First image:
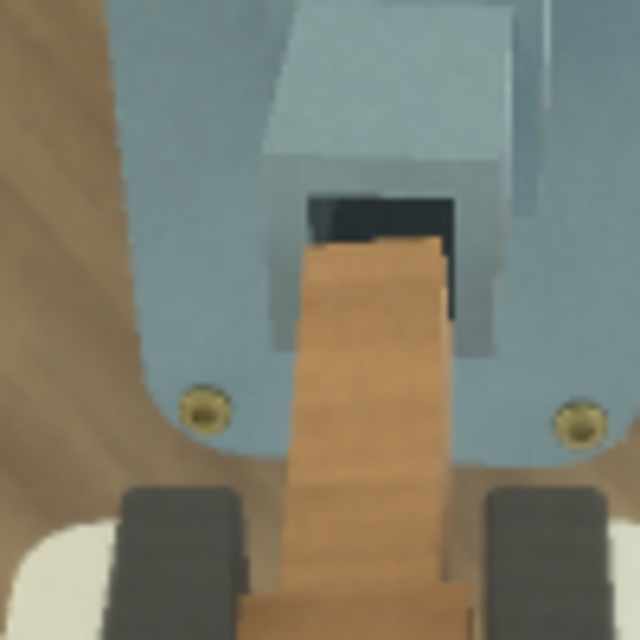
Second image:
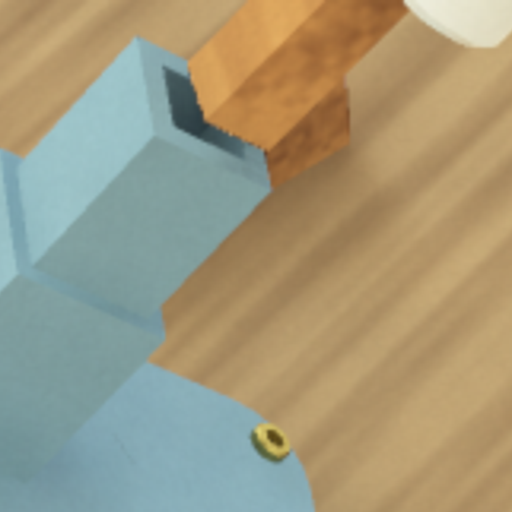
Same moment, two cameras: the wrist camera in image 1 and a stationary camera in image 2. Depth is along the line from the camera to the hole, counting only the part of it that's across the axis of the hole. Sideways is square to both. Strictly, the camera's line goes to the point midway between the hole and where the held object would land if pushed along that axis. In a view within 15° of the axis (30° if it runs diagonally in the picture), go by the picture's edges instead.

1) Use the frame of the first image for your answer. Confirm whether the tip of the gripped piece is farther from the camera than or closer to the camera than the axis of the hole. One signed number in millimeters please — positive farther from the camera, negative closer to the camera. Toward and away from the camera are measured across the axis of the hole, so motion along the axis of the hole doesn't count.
2
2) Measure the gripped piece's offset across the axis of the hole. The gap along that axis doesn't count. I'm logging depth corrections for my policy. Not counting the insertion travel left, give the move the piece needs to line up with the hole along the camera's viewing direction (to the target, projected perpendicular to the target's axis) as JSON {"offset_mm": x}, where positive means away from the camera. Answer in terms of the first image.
{"offset_mm": -2}
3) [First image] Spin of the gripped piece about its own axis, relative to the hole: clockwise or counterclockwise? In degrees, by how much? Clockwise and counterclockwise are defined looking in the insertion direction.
5° counterclockwise
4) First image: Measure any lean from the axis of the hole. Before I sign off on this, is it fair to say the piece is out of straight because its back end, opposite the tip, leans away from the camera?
Yes
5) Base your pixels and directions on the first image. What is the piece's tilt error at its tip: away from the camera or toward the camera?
The tip is off by 4° toward the camera.
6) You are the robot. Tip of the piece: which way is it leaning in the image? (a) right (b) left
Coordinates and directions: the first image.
b
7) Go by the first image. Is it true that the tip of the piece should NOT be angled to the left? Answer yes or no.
yes
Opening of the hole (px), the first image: (381, 259)
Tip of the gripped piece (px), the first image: (380, 292)
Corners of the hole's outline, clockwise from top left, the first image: (307, 194), (454, 199), (453, 322), (312, 317)
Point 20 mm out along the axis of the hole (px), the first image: (350, 451)
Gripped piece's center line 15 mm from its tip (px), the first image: (374, 450)
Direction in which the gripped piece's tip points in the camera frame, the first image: [0.00, -0.70, 0.72]
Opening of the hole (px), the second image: (204, 113)
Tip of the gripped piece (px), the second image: (225, 110)
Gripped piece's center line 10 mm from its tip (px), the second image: (290, 43)
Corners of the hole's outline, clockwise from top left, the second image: (162, 65), (234, 100), (246, 161), (173, 126)
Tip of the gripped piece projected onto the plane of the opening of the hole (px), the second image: (216, 119)
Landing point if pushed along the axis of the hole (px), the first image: (382, 280)
